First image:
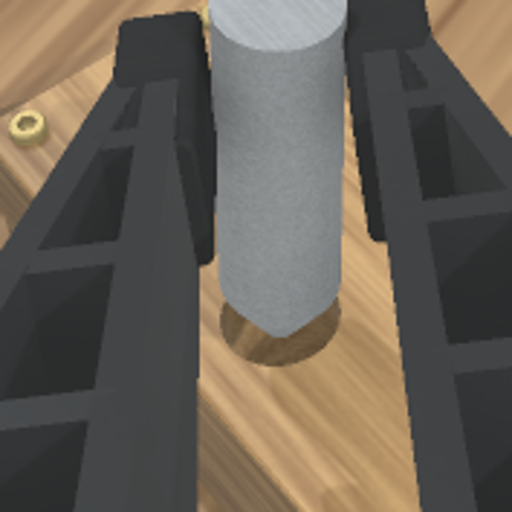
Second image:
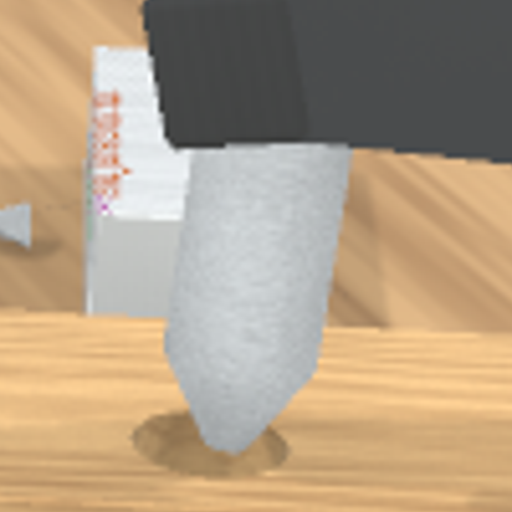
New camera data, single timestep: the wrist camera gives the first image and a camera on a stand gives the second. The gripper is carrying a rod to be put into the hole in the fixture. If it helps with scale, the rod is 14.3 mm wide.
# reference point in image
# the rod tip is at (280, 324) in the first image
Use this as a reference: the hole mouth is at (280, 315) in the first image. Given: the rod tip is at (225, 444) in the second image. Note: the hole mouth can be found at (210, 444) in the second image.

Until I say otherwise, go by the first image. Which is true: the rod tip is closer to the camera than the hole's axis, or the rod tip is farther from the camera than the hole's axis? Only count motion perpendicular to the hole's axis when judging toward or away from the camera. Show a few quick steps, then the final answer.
The first image: bottom at (280, 324), hole at (280, 315)
The second image: bottom at (225, 444), hole at (210, 444)
Let g be the gap along the axis, d the offset away from the first image's camera, and s the offset to the right in the first image
s ≈ -0.2 mm
In the first image it looks -1.0 mm out along the axis: 0.63 g + 0.78 d = -1.0
In the second image it looks 0.1 mm out along the axis: 0.91 g + 0.14 d + 0.4 s = 0.1
Solving: g = 0.5 mm, d = -1.6 mm
=> closer
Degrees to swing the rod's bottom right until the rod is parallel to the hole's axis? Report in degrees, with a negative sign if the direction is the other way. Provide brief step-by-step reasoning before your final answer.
Bottom at (280, 324)
50 mm back along its center line: (277, 11)
If it were straight, that would be at (216, 18)
The difference has a component of 61.5 px right
At about 9.65 px/mm, that's 61.5 / 9.65 = 6.4 mm
Its top leans asin(6.4 / 50) = 7° that way, so its bottom points left
=> 7
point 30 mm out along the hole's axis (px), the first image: (244, 143)
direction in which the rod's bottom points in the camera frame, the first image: [0.03, 0.79, 0.61]
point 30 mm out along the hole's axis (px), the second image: (241, 143)
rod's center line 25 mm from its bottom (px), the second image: (266, 186)
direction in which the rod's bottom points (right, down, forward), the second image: [-0.11, 0.93, 0.34]
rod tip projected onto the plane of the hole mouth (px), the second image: (225, 448)
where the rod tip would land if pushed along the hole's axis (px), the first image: (280, 326)
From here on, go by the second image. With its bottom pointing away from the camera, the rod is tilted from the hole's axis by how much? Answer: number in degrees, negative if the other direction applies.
-7
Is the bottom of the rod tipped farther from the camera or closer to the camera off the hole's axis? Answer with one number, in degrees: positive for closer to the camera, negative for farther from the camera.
7
